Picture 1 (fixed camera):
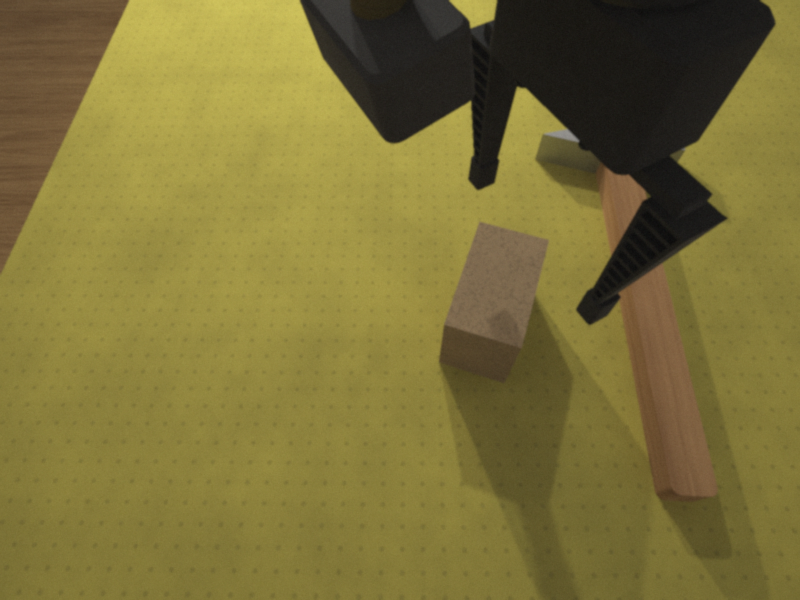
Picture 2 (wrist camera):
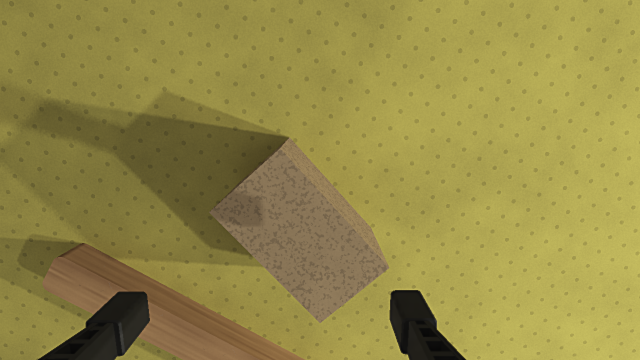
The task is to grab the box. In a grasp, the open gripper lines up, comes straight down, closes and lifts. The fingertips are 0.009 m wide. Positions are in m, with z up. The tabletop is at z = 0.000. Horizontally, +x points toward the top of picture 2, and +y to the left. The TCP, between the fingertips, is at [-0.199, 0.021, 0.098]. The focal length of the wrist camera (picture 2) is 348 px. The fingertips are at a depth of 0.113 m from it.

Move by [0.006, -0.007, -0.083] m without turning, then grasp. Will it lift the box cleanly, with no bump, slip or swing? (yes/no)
yes
